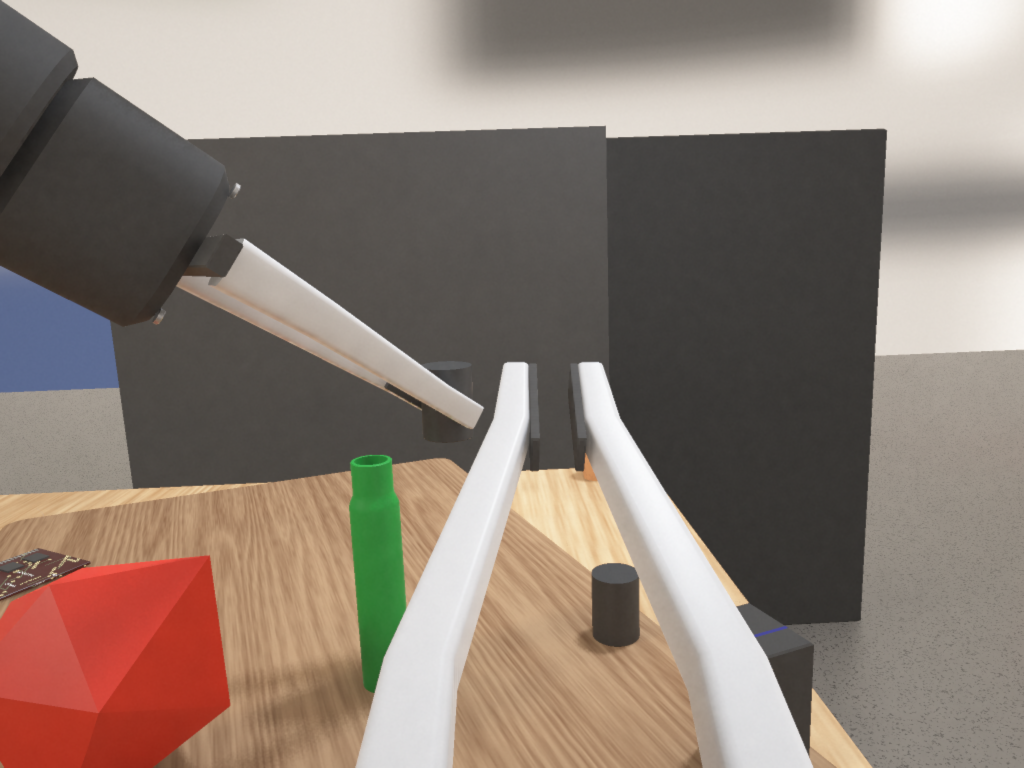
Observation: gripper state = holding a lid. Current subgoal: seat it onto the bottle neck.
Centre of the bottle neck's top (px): [371, 460]
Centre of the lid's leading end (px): [448, 436]
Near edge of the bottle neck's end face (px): [370, 466]
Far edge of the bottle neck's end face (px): [371, 454]
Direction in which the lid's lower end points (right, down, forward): [0.02, 0.98, 0.19]
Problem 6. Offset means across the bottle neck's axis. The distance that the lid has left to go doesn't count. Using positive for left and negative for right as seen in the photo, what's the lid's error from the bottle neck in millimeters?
-31.0 mm
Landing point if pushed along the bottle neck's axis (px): [448, 443]
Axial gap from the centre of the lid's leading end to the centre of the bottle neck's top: 3.3 mm
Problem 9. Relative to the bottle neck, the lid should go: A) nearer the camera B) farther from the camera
A
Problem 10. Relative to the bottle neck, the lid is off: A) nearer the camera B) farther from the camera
B
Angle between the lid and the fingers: 55°
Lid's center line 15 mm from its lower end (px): [447, 400]
